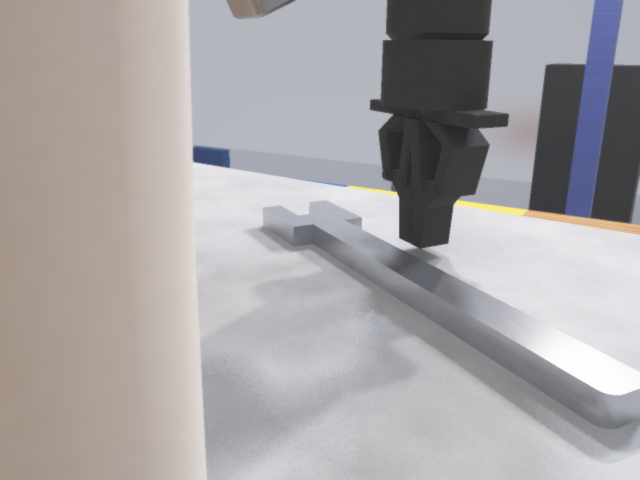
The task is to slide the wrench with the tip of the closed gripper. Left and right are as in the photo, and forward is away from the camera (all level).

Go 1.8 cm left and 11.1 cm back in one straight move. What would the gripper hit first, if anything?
The wrench
